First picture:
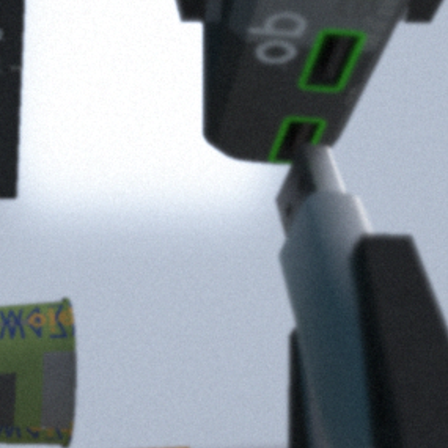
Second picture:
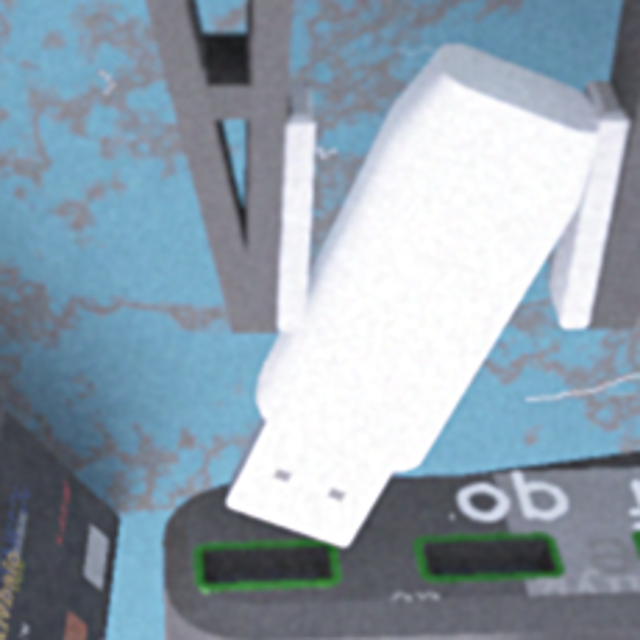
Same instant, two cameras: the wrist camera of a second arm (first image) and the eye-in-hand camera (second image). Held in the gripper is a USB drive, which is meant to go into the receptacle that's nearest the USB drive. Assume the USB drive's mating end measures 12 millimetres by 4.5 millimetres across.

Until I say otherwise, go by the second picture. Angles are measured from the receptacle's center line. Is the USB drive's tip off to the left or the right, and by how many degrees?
The left, 20°
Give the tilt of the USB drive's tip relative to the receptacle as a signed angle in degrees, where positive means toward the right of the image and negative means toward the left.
-20°
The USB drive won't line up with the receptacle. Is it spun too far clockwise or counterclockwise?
It's spun 10° too far clockwise.
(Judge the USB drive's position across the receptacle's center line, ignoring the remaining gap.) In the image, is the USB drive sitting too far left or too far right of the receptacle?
Right
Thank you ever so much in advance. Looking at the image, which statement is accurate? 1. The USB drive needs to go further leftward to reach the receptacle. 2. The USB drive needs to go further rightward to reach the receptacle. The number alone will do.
1
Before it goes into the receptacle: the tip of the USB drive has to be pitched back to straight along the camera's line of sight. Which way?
Toward the lens
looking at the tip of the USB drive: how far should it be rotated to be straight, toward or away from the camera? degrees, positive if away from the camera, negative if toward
-2°
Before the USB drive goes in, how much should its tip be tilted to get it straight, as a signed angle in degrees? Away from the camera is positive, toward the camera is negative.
-2°
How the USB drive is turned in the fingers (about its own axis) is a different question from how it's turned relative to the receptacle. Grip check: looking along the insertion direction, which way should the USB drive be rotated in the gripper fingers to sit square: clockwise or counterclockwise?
Counterclockwise
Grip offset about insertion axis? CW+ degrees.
+9°
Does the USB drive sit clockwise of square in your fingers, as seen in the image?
Yes
